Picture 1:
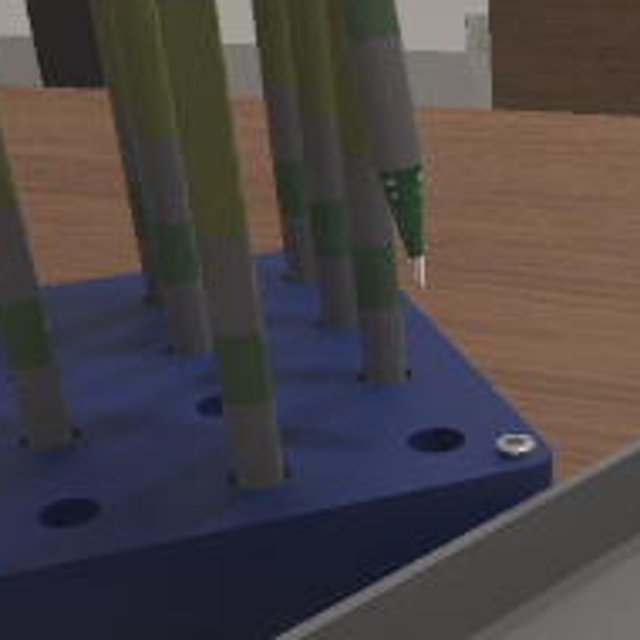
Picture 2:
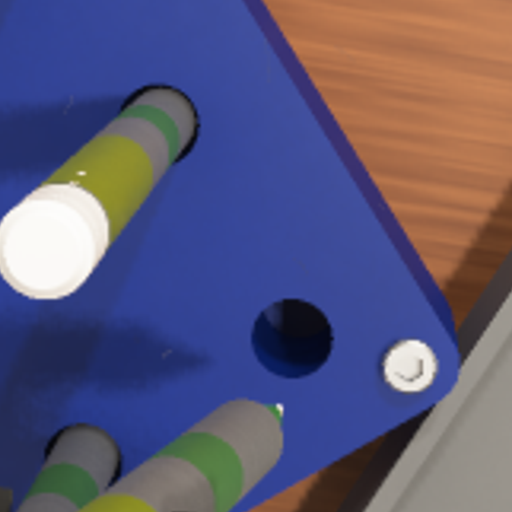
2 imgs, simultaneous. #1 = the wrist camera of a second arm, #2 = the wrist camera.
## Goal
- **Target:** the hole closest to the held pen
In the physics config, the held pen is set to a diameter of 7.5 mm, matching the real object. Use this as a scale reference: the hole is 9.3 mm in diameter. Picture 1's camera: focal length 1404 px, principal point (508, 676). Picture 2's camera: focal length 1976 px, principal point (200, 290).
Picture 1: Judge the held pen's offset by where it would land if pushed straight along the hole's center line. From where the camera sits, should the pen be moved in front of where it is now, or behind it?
behind
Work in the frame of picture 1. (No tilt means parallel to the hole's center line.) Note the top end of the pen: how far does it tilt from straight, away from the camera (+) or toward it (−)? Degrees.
7°
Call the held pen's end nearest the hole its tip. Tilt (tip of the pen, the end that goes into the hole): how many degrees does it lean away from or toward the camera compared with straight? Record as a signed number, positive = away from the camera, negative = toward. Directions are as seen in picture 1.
-7°
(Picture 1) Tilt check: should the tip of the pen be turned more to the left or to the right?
left
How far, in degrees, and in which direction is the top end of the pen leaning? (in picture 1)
7° to the left
